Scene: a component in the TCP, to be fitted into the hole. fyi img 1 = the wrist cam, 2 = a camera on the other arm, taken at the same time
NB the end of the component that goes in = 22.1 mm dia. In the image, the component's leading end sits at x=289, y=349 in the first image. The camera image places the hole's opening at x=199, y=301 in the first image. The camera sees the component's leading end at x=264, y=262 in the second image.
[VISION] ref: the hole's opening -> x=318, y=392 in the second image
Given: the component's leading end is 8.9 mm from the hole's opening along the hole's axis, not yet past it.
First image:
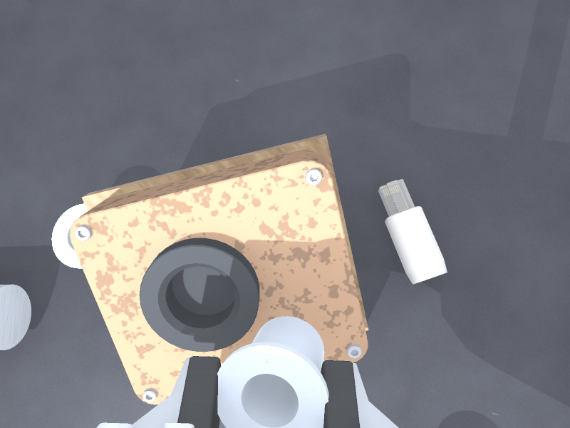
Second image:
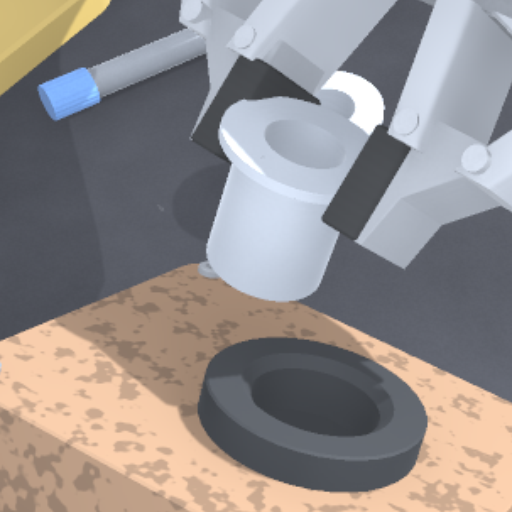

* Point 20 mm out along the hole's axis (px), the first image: x=185, y=336
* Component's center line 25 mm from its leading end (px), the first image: x=271, y=396
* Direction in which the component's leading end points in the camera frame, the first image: [0.19, -0.17, 0.97]
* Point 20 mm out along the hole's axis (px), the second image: x=347, y=288
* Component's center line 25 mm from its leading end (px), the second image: x=302, y=152
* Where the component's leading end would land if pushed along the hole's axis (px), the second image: x=254, y=304
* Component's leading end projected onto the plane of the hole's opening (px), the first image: x=288, y=333
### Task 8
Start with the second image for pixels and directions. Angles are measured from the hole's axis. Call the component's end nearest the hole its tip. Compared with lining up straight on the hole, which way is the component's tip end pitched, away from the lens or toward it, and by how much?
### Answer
Away from the lens, 12.5°
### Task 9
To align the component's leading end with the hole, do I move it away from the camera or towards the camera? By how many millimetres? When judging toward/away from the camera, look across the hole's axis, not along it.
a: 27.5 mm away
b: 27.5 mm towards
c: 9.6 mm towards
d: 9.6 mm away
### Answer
b
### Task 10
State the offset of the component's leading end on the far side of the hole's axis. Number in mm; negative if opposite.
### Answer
27.5
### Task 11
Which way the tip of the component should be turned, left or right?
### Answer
It should be turned to the right.
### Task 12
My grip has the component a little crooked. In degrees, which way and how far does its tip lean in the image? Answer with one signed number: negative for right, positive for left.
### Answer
4.6°
